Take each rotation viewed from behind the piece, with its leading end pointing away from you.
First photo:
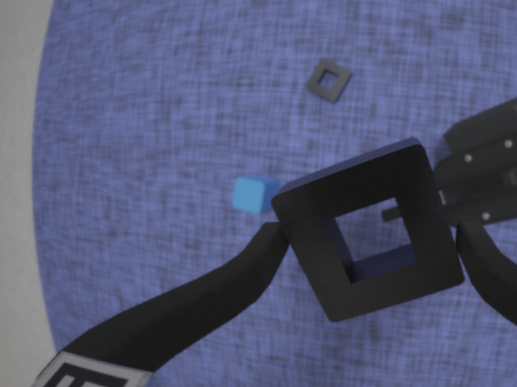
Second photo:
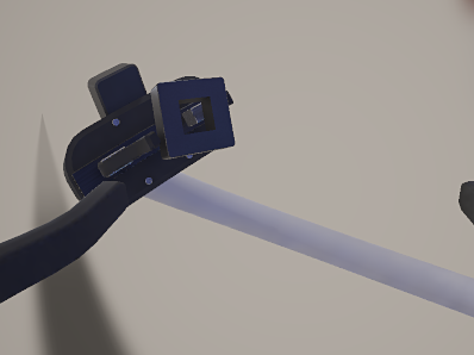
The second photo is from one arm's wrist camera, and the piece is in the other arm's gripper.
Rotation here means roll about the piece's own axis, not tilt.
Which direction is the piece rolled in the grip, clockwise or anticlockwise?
anticlockwise

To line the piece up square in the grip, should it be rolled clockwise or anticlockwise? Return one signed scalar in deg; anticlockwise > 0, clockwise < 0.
-20
